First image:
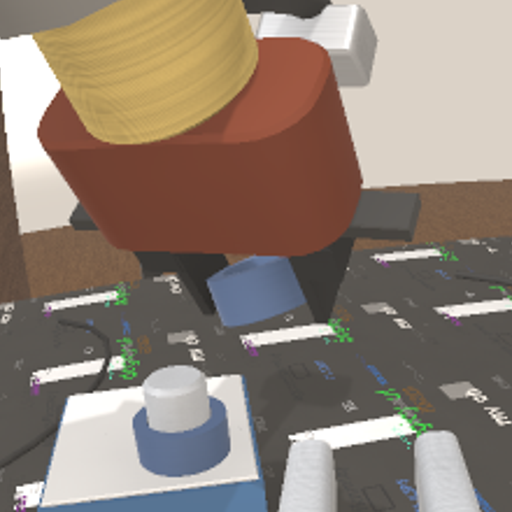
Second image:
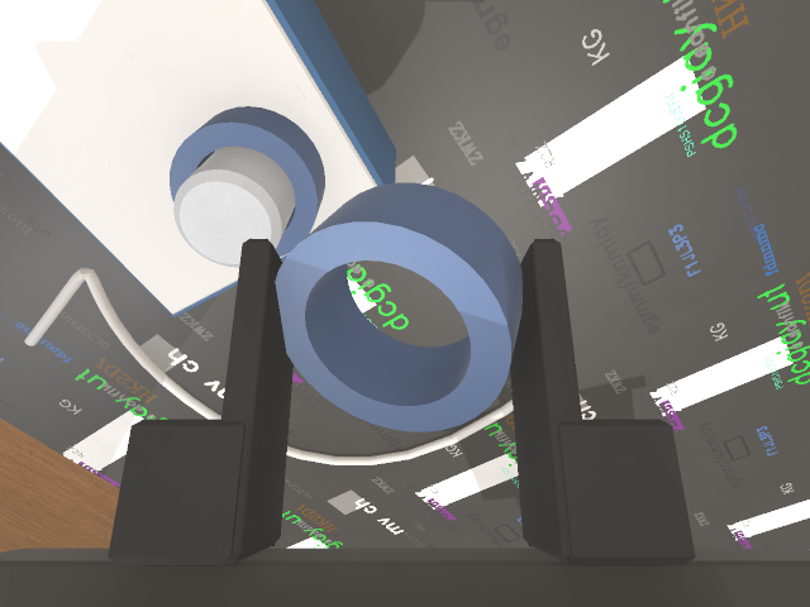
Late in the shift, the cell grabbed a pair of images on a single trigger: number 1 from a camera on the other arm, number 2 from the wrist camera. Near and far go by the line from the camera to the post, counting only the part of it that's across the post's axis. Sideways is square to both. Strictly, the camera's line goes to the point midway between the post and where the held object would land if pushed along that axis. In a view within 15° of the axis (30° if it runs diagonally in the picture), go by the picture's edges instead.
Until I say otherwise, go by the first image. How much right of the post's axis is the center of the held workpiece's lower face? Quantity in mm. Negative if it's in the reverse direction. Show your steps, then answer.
Leading end at (274, 305), post at (173, 377)
Gap along the axis ≈ 31.3 mm
Pushed straight on, it lands at (279, 385)
Its miss has a component of 104.9 px right
Scale that way ≈ 2.67 px/mm
Offset = 104.9 / 2.67 = 39.3 mm
=> 39.3

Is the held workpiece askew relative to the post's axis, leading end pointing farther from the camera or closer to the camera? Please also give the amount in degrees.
closer, 10°

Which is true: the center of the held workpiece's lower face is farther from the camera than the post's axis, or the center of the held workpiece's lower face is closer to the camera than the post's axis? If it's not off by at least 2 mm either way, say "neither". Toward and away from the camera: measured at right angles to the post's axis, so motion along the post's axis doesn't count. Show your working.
The first image: leading end at (274, 305), post at (173, 377)
The second image: leading end at (415, 286), post at (225, 225)
Let g be the gap along the axis, d the offset away from the first image's camera, and s the offset to the right in the first image
s ≈ 39.3 mm
In the first image it looks 19.6 mm out along the axis: 0.91 g + 0.41 d - 0.03 s = 19.6
In the second image it looks 31.7 mm across the axis (right is positive): -0.93 d + 0.37 s = 31.7
Solving: g = 31.1 mm, d = -18.5 mm
=> closer

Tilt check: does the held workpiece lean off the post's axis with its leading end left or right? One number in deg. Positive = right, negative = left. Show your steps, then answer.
Leading end at (274, 305)
10 mm back along its center line: (264, 278)
If it were straight, that would be at (272, 277)
The difference has a component of 7.6 px left
At about 2.91 px/mm, that's 7.6 / 2.91 = 2.6 mm
Its back end leans asin(2.6 / 10) = 15° that way, so its leading end points right
=> 15
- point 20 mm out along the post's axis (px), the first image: (166, 328)
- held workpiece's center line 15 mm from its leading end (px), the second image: (387, 333)
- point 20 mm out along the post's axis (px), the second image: (196, 268)
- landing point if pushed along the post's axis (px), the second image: (412, 213)

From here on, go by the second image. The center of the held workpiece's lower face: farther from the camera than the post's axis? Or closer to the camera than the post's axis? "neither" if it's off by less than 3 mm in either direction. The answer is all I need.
closer
